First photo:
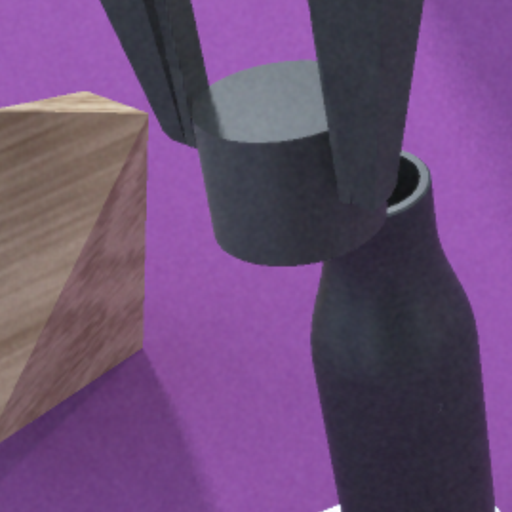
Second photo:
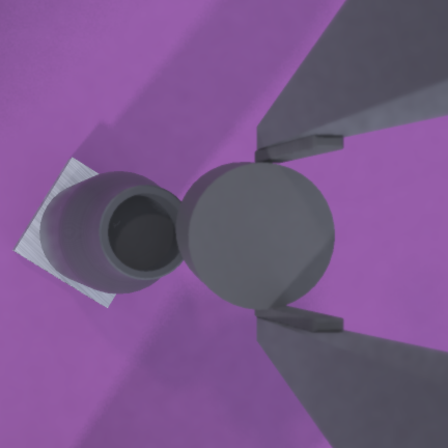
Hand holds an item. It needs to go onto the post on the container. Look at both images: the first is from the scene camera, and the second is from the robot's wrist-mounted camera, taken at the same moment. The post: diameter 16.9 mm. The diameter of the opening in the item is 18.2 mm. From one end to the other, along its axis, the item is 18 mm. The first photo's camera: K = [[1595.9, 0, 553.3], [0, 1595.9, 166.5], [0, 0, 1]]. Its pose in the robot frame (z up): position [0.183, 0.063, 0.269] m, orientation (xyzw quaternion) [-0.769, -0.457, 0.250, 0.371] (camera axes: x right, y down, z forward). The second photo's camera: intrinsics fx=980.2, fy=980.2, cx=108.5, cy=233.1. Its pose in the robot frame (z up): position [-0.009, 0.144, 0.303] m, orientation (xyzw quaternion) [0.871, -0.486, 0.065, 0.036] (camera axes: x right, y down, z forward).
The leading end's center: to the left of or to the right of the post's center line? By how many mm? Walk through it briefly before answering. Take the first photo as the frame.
Leading end at (301, 220), post at (371, 181)
Gap along the axis ≈ 4.4 mm
Pushed straight on, it lands at (306, 246)
Its miss has a component of 74.9 px left
Scale that way ≈ 7.29 px/mm
Offset = 74.9 / 7.29 = 10.3 mm
So: Left, 10.3 mm

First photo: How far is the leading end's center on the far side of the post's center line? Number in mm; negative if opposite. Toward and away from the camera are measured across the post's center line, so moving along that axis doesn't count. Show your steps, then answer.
Leading end at (301, 220), post at (371, 181)
Gap along the axis ≈ 4.4 mm
Pushed straight on, it lands at (306, 246)
Its miss has a component of 54.1 px to the near side
Scale that way ≈ 4.42 px/mm
Offset = 54.1 / 4.42 = 12.2 mm
So: -12.2

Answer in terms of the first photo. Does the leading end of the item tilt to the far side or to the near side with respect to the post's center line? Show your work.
If it were straight, the item would be seen about 52° from end-on
It's seen about 60° from end-on
Its back end leans 60 - 52 = 8° to the far side, so its leading end points to the near side
So: Near side
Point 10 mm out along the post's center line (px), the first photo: (363, 123)
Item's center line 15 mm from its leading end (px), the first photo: (285, 121)
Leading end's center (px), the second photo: (241, 228)
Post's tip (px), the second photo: (146, 232)
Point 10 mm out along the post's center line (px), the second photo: (157, 232)
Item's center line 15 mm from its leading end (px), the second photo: (258, 235)
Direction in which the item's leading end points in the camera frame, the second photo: [-0.04, -0.08, 1.00]
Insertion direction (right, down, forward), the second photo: [-0.15, 0.00, 0.99]
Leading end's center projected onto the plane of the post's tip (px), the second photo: (234, 228)

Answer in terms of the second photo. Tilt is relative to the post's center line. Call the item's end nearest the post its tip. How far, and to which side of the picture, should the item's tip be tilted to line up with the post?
6° to the left

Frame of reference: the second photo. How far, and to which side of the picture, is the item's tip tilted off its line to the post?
6° to the right
